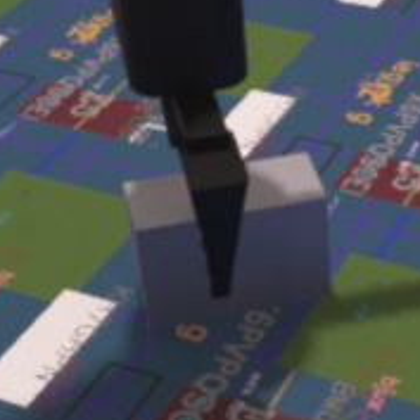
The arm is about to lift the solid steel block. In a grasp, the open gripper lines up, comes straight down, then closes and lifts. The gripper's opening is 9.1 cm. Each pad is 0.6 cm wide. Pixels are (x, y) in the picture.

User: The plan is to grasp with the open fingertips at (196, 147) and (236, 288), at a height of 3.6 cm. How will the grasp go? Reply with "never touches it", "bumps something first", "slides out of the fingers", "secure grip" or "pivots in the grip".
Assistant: secure grip
